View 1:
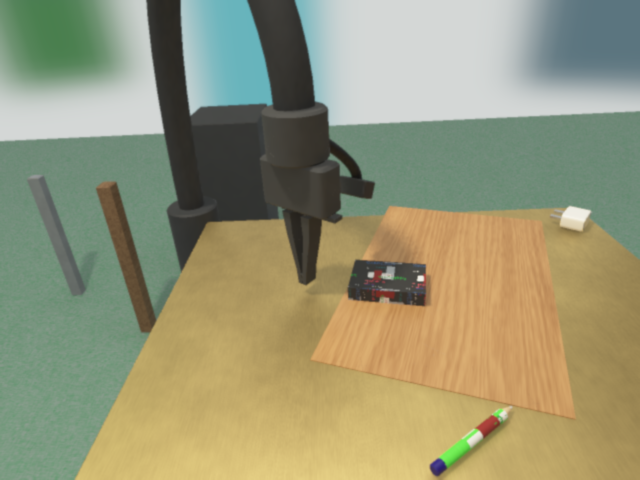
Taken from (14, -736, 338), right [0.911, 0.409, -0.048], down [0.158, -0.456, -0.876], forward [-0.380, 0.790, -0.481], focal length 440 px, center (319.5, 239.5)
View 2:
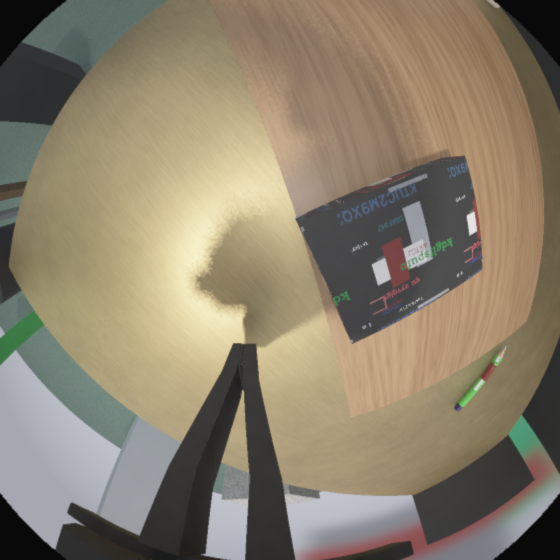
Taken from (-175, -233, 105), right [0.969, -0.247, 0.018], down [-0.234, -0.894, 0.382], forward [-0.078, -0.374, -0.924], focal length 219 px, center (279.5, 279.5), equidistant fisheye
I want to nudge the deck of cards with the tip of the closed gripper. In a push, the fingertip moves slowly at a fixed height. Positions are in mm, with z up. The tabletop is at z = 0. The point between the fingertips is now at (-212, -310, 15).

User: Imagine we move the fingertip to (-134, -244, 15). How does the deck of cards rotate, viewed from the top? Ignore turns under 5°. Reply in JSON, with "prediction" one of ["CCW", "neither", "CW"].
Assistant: {"prediction": "CW"}
